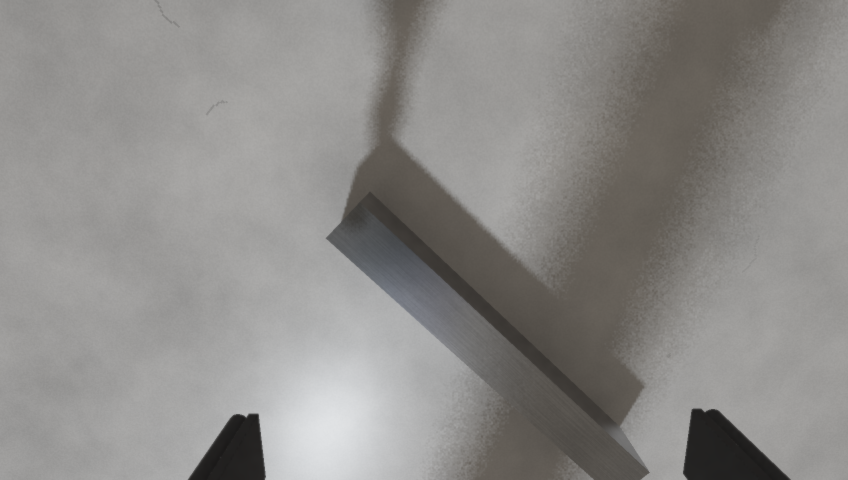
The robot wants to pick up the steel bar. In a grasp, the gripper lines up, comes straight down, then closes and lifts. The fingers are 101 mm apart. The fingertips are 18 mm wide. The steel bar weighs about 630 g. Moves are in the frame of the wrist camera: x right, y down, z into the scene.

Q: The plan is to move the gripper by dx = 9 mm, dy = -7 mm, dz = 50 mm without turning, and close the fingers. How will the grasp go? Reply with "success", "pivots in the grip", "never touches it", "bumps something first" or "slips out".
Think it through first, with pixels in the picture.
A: Open fingertips: (338, 360) and (627, 356)
Their height above the table: 39 mm
Way in: clear.
Between the pads: nothing. They close 11 mm short of it.
Answer: never touches it

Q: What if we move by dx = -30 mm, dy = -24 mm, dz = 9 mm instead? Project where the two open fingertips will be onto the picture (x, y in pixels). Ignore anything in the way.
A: (161, 336) and (550, 331)

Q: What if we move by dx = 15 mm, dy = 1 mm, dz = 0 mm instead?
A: (323, 447) and (747, 443)

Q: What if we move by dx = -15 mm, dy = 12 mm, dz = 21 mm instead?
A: (236, 454) and (589, 451)

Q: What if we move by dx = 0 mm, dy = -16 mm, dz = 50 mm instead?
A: (314, 335) and (602, 332)
